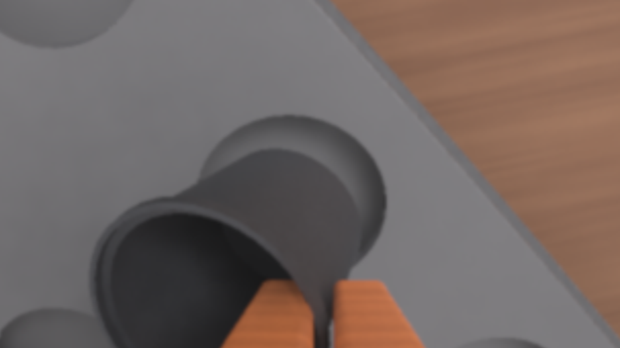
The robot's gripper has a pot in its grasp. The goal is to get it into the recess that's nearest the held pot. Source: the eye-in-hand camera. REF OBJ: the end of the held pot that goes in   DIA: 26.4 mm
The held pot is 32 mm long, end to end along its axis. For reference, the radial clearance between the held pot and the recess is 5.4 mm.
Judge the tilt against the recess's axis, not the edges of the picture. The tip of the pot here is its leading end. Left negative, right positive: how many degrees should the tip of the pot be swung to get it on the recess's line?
-19.7°
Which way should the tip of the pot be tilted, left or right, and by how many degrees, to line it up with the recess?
Left, 19.7 degrees
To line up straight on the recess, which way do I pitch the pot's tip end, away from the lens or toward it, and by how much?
Away from the lens, 2.8°
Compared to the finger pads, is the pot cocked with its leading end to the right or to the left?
Right
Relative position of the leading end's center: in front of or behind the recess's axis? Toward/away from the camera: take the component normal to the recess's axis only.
In front
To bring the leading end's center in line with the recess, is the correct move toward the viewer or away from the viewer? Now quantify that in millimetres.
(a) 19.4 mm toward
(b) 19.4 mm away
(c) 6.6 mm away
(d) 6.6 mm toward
c
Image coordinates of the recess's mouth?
[290, 205]
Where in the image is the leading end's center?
[286, 220]
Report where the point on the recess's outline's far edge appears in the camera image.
[284, 286]
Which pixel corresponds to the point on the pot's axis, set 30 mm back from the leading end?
[207, 314]
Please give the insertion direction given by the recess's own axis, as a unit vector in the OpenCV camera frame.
[0.00, -0.36, 0.93]
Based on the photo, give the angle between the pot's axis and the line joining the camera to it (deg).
35.5 degrees
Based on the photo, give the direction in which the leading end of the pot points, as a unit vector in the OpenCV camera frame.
[0.34, -0.35, 0.87]
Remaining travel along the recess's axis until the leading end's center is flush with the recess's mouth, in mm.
19.3 mm
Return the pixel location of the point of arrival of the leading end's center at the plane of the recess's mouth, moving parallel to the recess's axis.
[290, 174]
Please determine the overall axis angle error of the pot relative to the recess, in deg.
19.8 degrees
